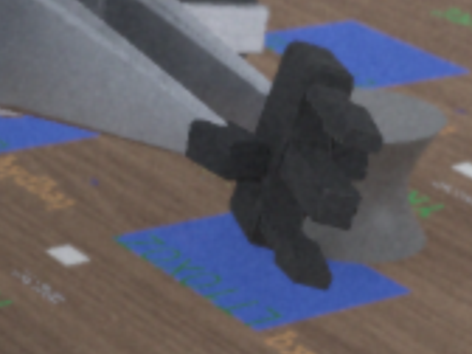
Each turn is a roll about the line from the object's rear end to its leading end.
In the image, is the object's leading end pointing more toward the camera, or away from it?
toward

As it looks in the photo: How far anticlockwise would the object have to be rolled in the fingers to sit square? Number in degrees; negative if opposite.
8
